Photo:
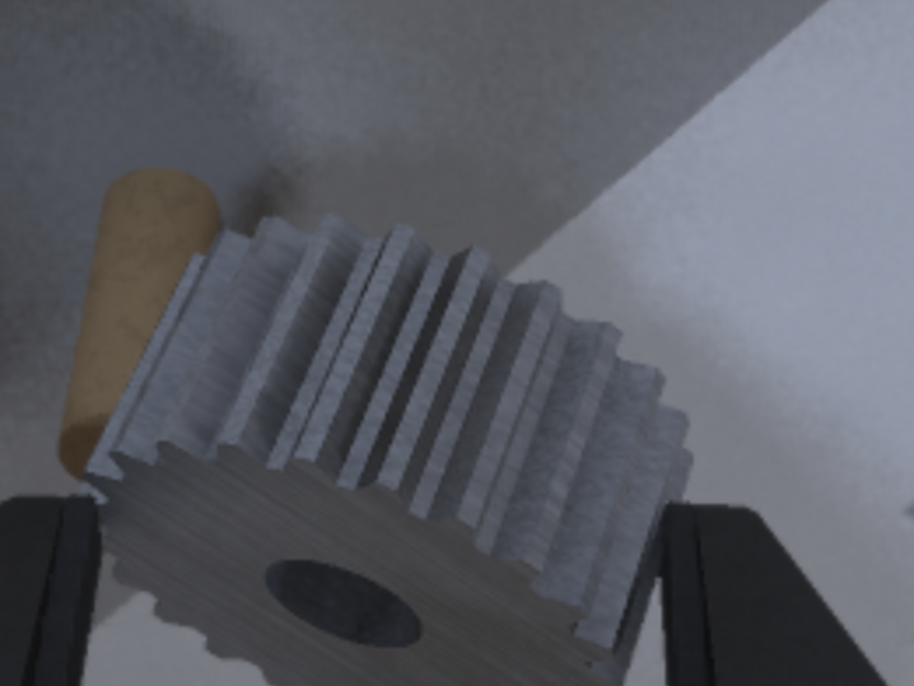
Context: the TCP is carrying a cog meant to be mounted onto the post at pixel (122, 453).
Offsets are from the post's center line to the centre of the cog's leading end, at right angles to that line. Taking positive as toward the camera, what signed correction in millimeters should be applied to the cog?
-17 mm

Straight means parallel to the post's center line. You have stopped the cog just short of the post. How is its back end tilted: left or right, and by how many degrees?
Left, 17.2°

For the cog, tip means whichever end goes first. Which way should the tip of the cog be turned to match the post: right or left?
Left

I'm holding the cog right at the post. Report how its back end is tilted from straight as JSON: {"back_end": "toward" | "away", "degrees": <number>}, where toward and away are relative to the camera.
{"back_end": "away", "degrees": 12.3}

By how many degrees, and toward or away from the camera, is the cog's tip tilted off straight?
12.3 degrees, toward the camera.

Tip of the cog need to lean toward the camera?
No

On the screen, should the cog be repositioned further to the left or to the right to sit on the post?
It should be repositioned further to the left.
